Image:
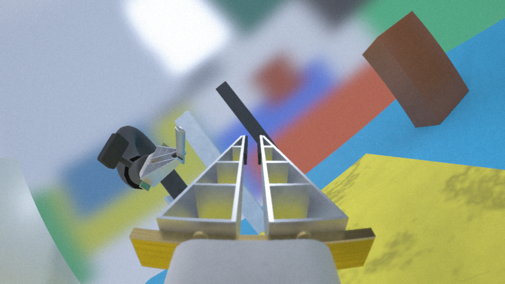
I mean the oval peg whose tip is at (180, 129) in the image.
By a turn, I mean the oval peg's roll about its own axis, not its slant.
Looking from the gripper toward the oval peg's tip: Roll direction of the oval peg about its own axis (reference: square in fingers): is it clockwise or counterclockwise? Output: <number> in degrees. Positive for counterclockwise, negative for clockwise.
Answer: 14
